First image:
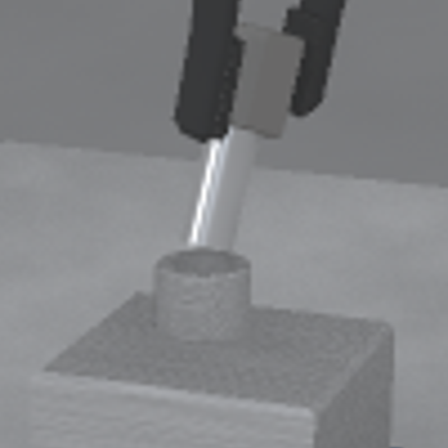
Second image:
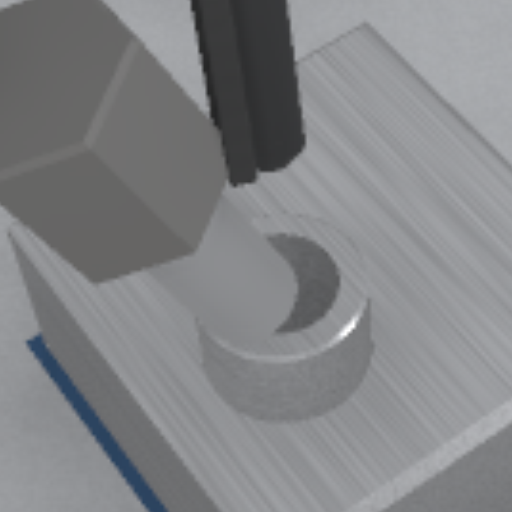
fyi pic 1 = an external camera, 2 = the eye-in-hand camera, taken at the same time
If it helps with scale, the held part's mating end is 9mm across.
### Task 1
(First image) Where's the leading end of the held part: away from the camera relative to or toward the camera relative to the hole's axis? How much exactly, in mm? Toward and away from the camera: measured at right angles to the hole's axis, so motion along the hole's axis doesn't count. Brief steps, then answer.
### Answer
The first image: tip at (206,246), hole at (203,262)
The second image: tip at (250,297), hole at (279,282)
Let g be the gap along the axis, d the offset away from the first image's camera, and s the offset to the right in the first image
s ≈ 0.5 mm
In the first image it looks 2.8 mm out along the axis: 0.95 g + 0.3 d = 2.8
In the second image it looks -1.0 mm out along the axis: 0.55 g - 0.63 d + 0.54 s = -1.0
Solving: g = 1.8 mm, d = 3.6 mm
Answer: 3.6 mm away

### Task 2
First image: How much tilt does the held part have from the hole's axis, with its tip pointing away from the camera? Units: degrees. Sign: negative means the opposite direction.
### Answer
-17

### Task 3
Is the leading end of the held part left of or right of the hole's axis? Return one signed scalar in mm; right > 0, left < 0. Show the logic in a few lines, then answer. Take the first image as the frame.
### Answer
Tip at (206,246), hole at (203,262)
Gap along the axis ≈ 1.8 mm
Pushed straight in, it lands at (206,256)
Its miss has a component of 3.1 px right
Scale that way ≈ 5.88 px/mm
Offset = 3.1 / 5.88 = 0.5 mm
Answer: 0.5
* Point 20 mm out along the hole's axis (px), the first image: (203,148)
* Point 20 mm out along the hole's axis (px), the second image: (263,145)
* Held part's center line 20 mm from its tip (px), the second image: (144,192)
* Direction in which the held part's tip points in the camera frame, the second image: [0.39, 0.44, 0.81]
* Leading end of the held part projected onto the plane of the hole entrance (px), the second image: (251,308)

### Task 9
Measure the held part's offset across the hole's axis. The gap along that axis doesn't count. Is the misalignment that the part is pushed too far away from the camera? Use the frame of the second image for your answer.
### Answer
No

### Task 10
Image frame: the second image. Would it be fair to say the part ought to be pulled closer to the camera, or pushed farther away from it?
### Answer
pushed
